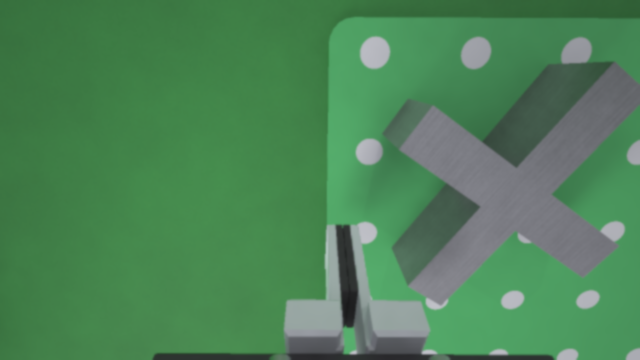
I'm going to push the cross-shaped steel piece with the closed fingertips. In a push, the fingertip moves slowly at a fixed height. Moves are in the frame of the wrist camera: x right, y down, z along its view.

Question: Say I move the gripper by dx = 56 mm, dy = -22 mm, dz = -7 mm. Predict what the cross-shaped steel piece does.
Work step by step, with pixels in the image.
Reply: The push goes from (341, 242) to (500, 184).
In the image, it goes mostly right.
The center of mass is at (493, 186). Projected to the push's height, it's at (497, 188).
The push's line passes through the center of mass.
Pushing right, through the center of mass, slides it with almost no turn.
Answer: It slides along with almost no turn.
